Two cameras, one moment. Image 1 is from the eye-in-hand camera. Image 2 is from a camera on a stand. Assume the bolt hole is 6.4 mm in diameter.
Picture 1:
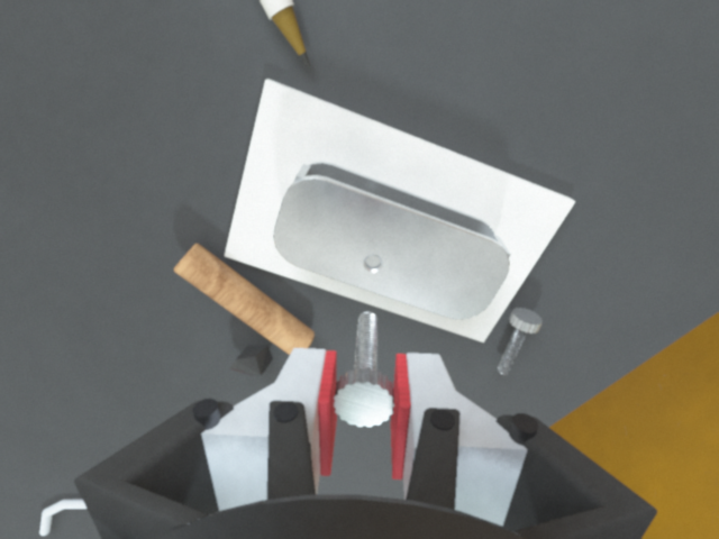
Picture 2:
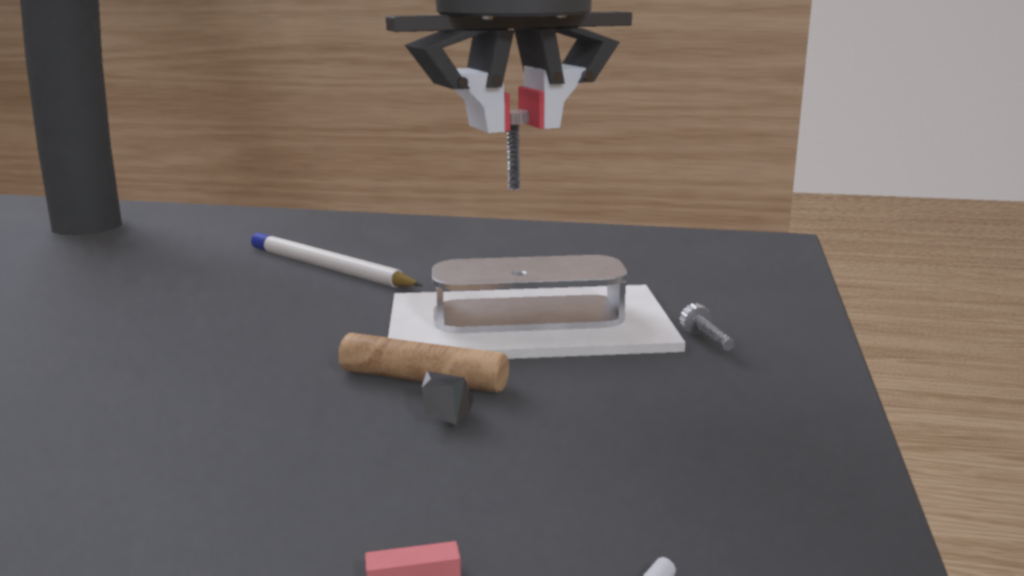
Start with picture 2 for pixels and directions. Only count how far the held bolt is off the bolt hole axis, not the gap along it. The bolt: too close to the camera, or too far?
Too far
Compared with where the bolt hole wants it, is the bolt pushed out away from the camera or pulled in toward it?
Pushed out
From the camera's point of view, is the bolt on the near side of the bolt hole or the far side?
The far side.
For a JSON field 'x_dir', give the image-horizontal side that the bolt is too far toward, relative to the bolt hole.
left
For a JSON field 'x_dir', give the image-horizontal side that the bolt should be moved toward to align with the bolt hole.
right
